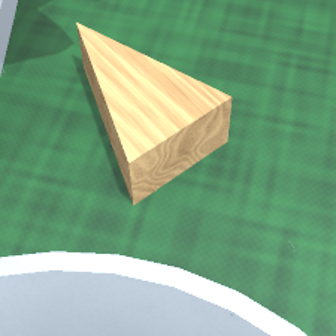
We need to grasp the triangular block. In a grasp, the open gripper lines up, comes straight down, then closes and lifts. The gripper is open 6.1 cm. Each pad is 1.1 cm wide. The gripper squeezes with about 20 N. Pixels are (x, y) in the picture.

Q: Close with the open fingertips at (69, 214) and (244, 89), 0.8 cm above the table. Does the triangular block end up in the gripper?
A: Yes.
